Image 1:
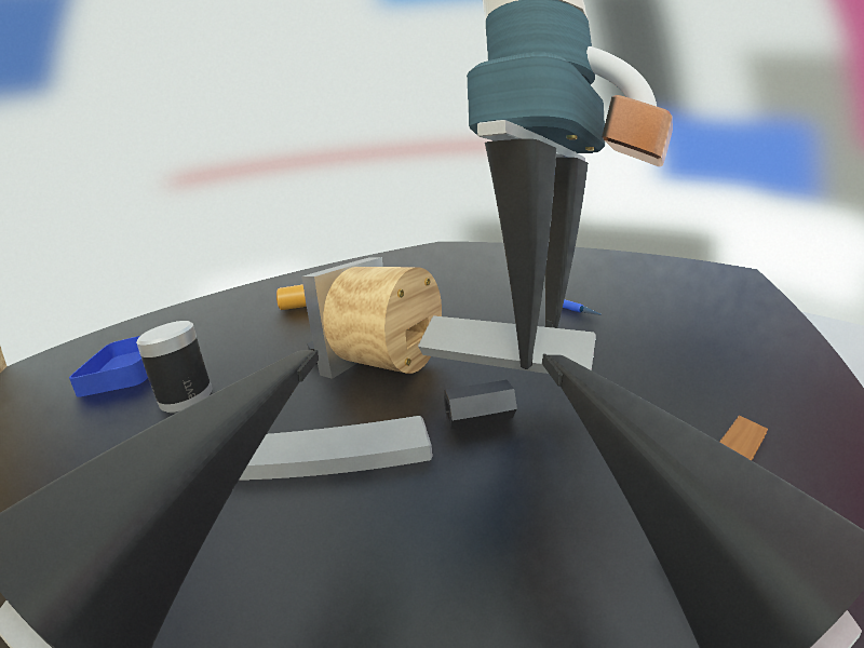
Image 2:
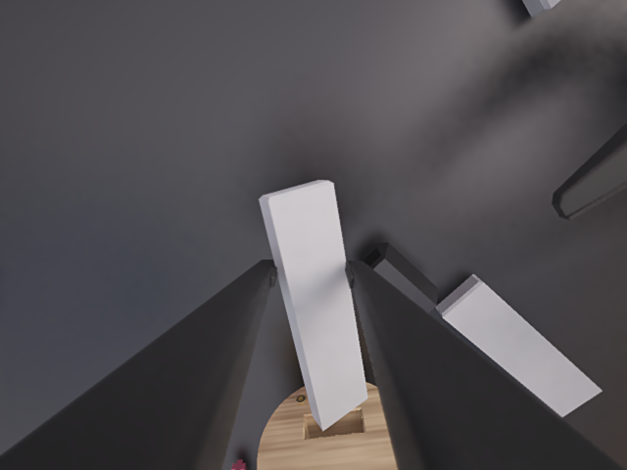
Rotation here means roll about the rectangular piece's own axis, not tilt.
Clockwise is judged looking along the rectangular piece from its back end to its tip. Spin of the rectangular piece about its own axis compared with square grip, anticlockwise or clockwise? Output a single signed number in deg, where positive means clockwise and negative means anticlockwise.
-30.9

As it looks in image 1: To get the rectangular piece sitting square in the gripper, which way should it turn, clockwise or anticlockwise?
clockwise

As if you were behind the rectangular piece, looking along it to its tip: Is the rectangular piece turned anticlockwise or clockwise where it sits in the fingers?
anticlockwise

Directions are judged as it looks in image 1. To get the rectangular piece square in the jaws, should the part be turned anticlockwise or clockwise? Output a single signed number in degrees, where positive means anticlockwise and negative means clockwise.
-30.9
